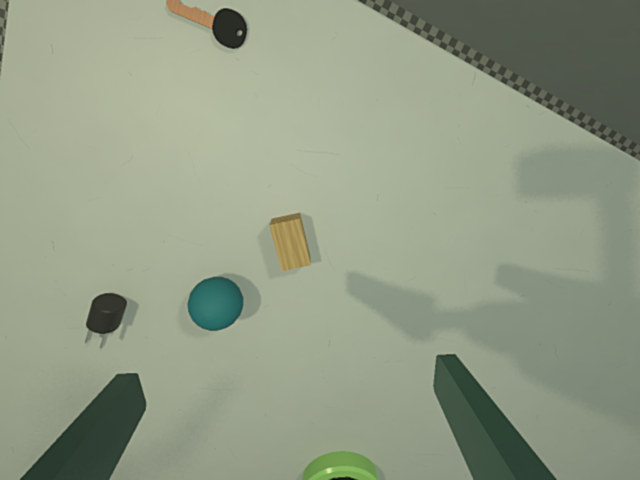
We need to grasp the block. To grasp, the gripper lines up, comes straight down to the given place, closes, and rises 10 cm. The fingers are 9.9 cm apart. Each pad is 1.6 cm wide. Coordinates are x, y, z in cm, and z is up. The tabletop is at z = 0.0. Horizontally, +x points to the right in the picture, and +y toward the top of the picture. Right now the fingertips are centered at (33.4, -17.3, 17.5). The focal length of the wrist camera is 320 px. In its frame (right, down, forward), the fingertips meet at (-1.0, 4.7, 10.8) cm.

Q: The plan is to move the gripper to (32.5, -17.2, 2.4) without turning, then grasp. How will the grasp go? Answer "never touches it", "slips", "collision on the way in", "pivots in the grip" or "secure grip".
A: never touches it

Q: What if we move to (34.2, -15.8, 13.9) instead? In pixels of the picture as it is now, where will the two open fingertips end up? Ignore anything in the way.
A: (196, 295) and (425, 282)

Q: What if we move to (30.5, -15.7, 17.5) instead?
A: (40, 351) and (352, 333)

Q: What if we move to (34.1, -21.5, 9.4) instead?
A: (230, 339) and (389, 330)

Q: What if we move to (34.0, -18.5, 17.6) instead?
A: (166, 417) and (448, 399)
